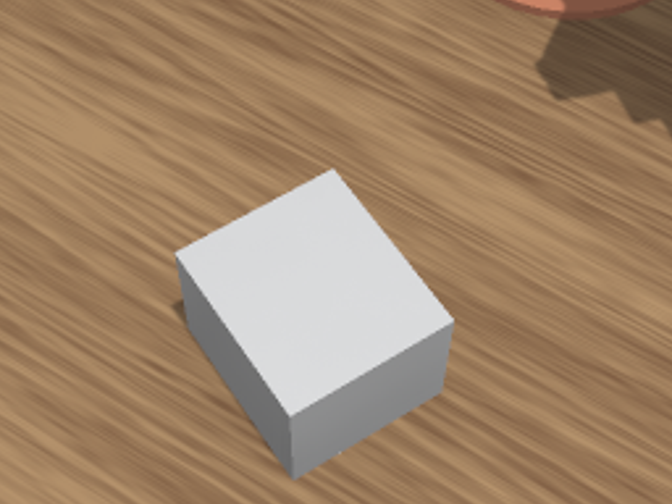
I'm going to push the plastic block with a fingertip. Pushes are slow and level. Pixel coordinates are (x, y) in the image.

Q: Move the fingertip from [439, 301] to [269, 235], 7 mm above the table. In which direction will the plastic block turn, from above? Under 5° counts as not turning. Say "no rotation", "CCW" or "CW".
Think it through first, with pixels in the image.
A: In the image, it goes mostly left.
The center of mass is at [313, 325]. Projected to the push's height, it's at [313, 348].
The push's line passes above the center of mass.
Pushing left, above the center of mass, turns it counterclockwise.
Answer: CCW
